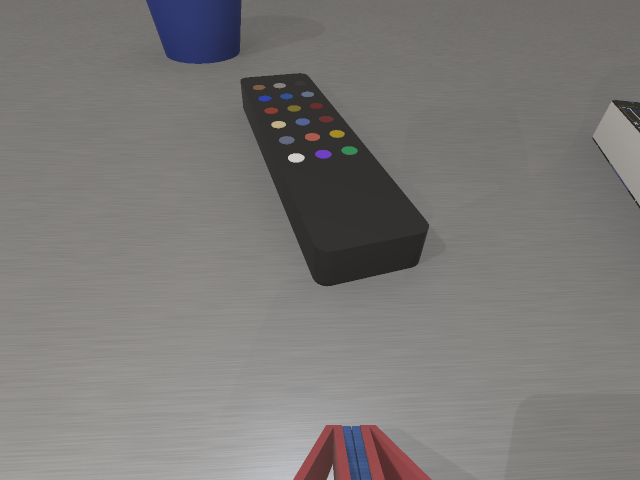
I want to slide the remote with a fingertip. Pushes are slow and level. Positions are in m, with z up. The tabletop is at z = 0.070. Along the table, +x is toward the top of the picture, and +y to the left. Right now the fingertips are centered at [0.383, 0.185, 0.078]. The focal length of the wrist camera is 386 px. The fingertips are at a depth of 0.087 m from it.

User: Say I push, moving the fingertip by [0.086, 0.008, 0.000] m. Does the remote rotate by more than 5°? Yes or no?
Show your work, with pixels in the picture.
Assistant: The push goes from [350, 443] to [318, 209].
In the picture, it goes mostly up.
The center of mass is at [309, 149].
The push's line passes through the center of mass.
Pushing up, through the center of mass, slides it with almost no turn.
Answer: No

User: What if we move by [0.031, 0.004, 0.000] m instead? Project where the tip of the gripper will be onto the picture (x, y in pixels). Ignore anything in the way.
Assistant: [330, 326]

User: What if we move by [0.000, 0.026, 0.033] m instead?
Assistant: [213, 365]
